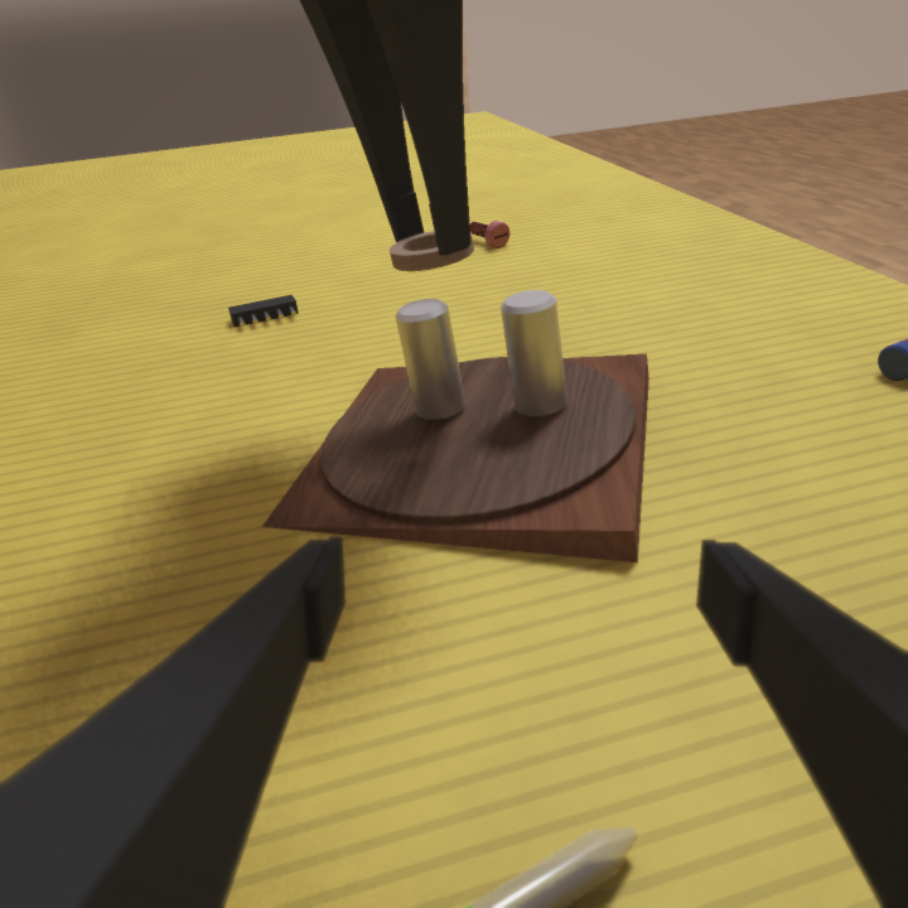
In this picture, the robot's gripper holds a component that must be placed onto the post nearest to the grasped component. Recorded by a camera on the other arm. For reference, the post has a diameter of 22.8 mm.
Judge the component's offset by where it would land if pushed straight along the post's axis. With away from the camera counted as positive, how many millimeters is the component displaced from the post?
5.1 mm

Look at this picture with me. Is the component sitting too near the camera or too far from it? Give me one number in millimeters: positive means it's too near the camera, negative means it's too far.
-5.1 mm

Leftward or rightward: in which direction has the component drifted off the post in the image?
Rightward

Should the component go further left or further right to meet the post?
left

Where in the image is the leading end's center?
[433, 257]

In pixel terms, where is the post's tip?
[420, 306]

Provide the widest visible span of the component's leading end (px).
83

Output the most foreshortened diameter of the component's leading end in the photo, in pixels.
22

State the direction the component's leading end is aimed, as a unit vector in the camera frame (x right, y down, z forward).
[0.19, 0.85, 0.49]

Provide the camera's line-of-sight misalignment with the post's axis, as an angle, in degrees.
71

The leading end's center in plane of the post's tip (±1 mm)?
no

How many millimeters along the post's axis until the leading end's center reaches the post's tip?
17.9 mm

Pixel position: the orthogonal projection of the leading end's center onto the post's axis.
[412, 265]

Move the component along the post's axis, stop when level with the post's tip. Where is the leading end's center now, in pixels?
[441, 298]
